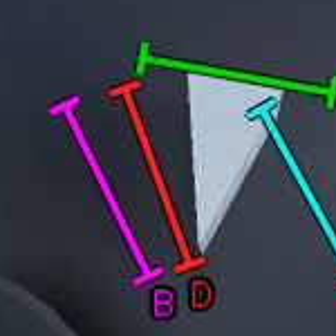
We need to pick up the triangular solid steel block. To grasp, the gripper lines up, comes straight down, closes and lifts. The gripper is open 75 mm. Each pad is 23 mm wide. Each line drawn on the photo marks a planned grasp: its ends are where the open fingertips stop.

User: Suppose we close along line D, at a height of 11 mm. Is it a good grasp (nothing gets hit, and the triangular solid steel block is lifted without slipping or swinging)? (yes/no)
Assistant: yes
